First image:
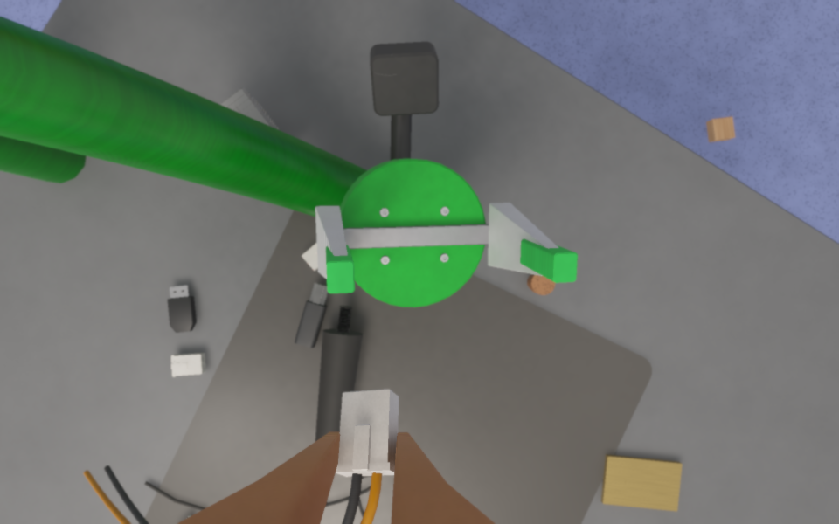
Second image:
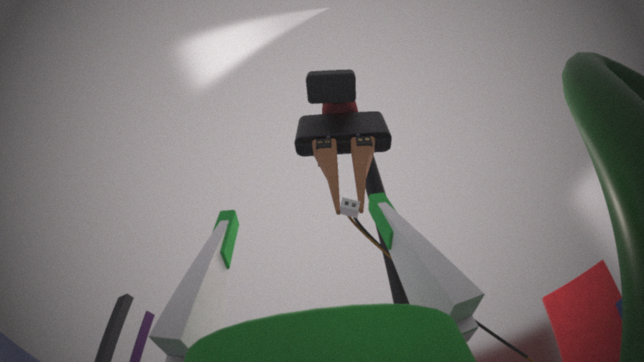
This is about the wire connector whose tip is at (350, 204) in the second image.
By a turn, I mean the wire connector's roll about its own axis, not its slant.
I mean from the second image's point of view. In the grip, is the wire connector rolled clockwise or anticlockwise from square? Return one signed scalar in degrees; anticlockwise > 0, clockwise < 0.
-18

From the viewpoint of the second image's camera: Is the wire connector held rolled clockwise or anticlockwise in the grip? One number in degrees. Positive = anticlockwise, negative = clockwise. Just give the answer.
-18

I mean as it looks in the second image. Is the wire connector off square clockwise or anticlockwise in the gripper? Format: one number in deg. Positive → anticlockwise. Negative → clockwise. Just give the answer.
-18

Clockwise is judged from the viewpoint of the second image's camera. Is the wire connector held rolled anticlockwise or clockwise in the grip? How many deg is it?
18° clockwise
